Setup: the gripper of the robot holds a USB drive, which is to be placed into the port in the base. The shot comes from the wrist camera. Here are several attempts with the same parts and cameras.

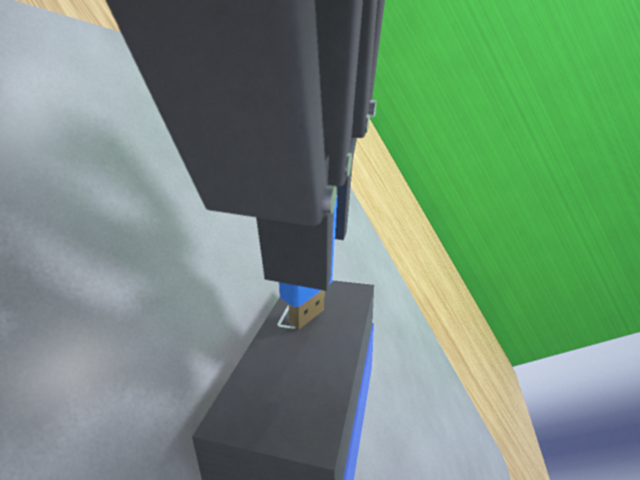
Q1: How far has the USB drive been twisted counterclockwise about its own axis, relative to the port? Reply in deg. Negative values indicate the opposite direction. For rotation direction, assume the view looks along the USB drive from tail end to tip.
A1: -29
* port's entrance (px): (293, 314)
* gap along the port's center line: 1.7 mm

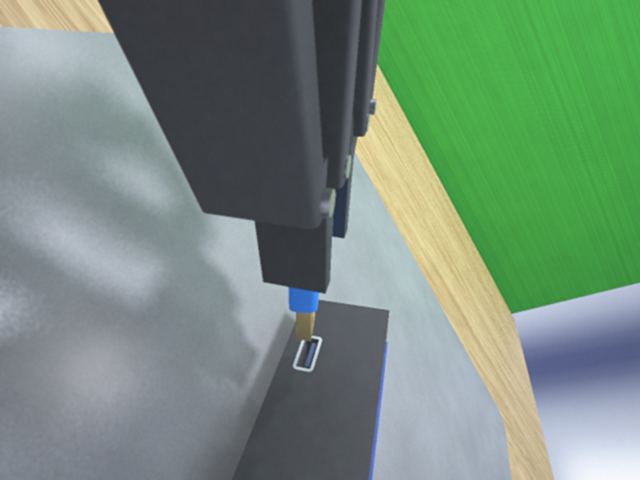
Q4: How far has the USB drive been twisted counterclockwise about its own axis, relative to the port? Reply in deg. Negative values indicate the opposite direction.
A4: 9
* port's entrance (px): (307, 352)
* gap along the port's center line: 11.7 mm

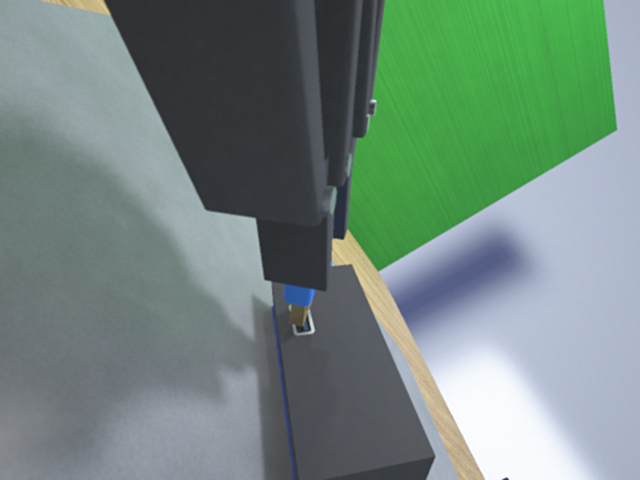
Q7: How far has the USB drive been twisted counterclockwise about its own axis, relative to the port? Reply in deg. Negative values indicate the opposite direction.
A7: -25
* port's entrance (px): (301, 318)
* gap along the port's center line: 3.0 mm

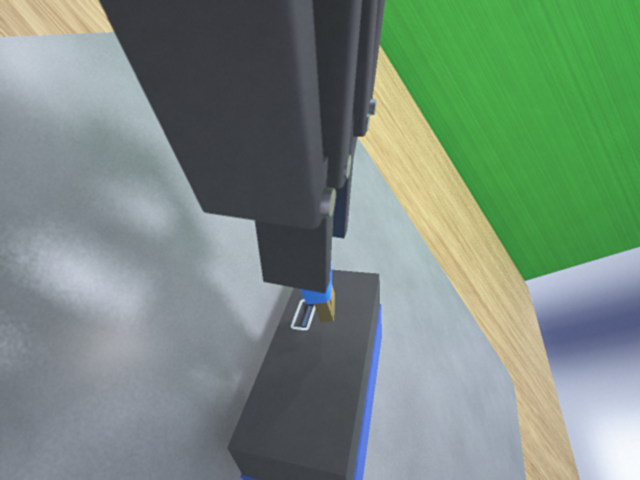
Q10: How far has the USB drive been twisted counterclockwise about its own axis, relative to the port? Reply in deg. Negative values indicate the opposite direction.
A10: 11
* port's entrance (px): (304, 314)
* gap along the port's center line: 10.3 mm

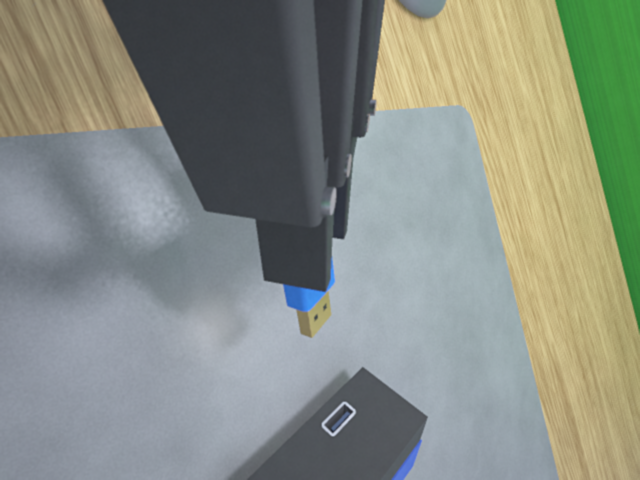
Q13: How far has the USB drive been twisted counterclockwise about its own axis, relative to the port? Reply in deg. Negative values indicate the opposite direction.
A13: 13
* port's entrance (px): (338, 418)
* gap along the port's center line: 50.6 mm

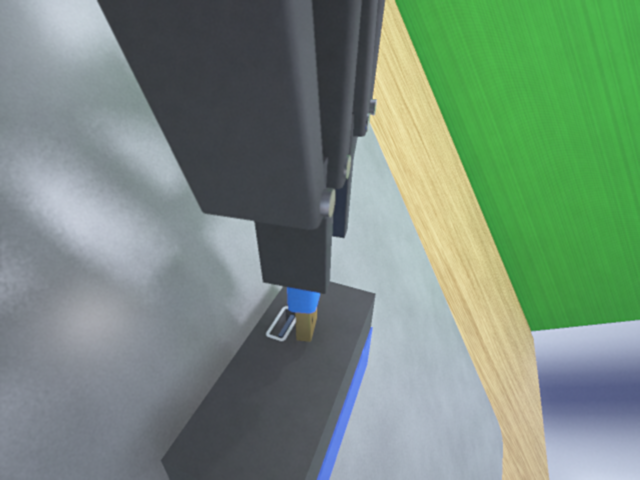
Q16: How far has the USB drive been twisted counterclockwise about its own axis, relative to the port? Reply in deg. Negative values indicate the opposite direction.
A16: 13
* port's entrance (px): (284, 322)
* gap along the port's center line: 2.7 mm
